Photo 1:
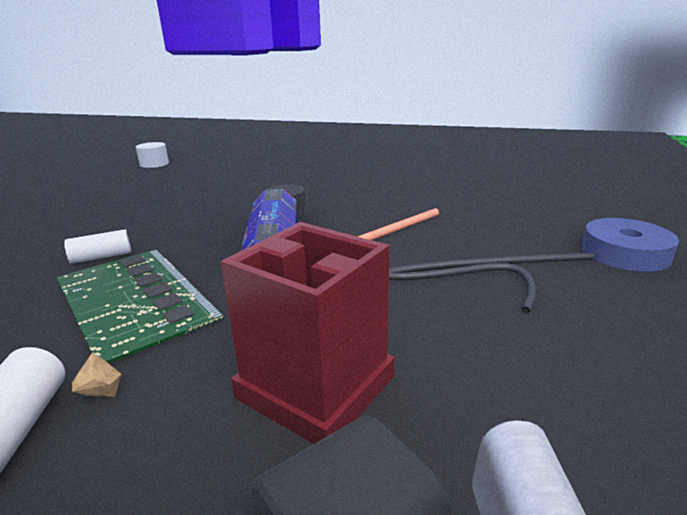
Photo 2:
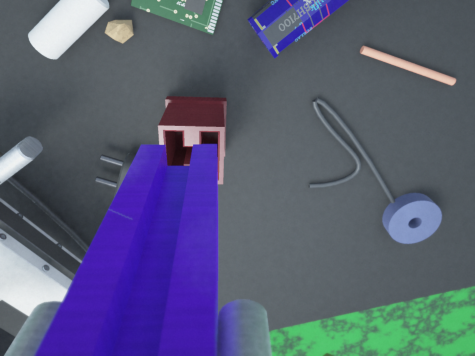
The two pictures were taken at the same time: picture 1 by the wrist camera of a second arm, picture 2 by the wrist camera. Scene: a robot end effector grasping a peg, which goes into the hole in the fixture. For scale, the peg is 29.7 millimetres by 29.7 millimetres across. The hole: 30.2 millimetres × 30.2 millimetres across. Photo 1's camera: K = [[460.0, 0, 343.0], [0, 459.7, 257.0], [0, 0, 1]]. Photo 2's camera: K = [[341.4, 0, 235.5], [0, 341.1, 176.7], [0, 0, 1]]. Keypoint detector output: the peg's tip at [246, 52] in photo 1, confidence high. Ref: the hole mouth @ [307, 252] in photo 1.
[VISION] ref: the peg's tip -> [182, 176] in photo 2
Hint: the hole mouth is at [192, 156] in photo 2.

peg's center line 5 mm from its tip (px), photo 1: [243, 32]
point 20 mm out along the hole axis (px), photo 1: [303, 190]
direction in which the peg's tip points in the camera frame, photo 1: [0.03, 0.90, 0.44]
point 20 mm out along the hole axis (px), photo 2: [189, 172]
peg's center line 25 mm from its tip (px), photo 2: [175, 209]
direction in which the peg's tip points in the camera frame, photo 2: [-0.05, -0.48, 0.88]
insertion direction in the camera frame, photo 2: [-0.05, -0.48, 0.88]
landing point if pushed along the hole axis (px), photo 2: [191, 128]
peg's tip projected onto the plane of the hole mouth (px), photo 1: [266, 240]
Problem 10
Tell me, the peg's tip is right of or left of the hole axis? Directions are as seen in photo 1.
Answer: left
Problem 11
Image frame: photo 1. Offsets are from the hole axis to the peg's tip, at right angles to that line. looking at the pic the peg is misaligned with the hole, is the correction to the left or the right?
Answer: to the right
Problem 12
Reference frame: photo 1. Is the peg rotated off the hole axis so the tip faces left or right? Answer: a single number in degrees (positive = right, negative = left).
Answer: 0.0
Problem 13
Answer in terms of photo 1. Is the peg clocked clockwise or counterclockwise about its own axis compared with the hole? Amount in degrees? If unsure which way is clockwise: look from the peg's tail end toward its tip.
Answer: 1.8° counterclockwise
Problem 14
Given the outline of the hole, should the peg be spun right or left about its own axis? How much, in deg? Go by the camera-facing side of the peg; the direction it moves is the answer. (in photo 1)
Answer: 1.8° left
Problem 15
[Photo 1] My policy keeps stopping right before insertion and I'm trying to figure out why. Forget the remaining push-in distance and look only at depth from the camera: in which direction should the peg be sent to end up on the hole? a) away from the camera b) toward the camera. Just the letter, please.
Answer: b
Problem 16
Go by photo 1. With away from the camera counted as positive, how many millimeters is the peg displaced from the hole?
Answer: 11.9 mm
